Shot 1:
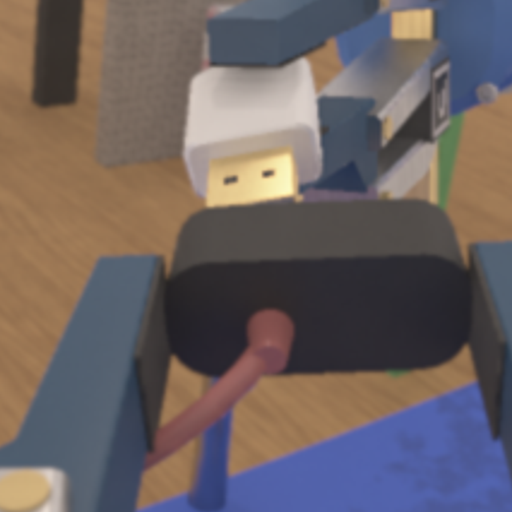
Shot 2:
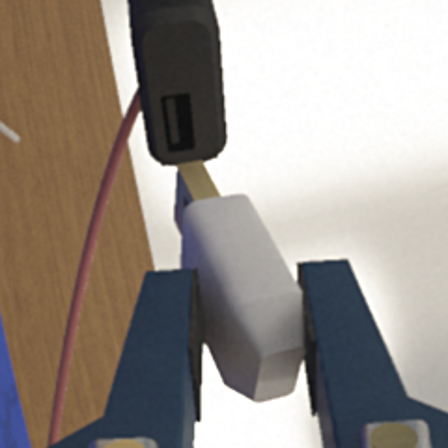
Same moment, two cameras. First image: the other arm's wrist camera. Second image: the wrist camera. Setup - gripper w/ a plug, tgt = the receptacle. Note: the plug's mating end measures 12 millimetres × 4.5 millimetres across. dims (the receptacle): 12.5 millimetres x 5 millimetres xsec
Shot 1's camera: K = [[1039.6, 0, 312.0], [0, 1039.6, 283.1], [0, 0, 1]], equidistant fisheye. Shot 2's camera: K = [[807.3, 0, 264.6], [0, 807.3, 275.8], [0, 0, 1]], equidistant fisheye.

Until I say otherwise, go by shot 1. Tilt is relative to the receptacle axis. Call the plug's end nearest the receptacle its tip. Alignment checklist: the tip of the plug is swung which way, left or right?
right

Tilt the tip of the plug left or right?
Left

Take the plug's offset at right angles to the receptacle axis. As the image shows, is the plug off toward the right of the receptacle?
No

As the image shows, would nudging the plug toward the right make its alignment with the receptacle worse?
No

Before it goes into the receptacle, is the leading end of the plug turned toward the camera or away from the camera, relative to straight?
away
